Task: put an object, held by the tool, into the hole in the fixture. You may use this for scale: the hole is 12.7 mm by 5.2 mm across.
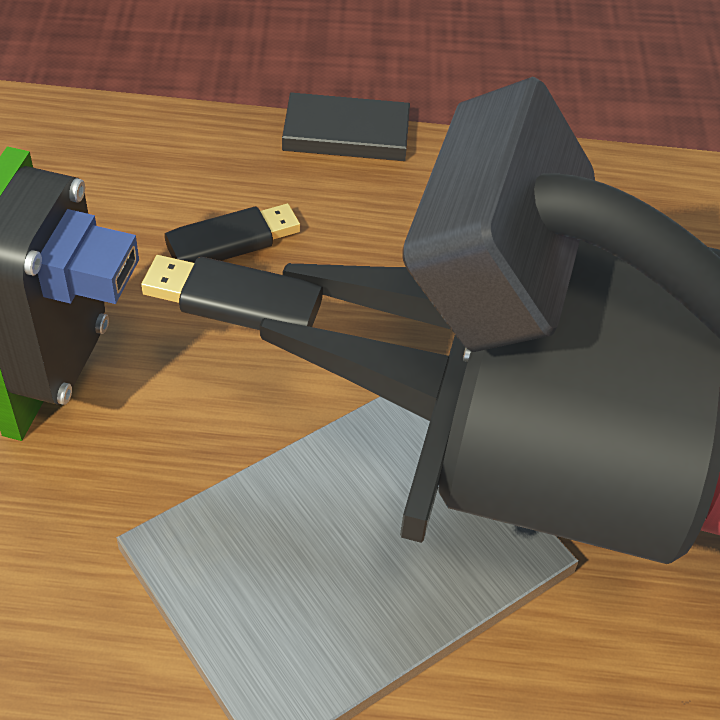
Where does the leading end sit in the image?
(149, 274)
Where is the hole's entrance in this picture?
(125, 269)
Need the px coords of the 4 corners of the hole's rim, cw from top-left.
(133, 247), (135, 260), (118, 291), (116, 279)
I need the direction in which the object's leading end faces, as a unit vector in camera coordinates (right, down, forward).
[-0.97, -0.23, 0.13]
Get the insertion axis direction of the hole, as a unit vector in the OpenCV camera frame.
[-0.96, -0.23, 0.13]
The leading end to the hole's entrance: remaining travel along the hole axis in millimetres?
7.0 mm
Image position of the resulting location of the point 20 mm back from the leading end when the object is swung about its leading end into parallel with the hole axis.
(216, 290)
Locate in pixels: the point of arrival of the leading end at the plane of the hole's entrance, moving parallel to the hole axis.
(126, 268)
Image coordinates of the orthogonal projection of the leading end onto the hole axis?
(149, 274)
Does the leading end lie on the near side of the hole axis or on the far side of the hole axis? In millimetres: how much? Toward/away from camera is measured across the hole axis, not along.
0.1 mm to the far side
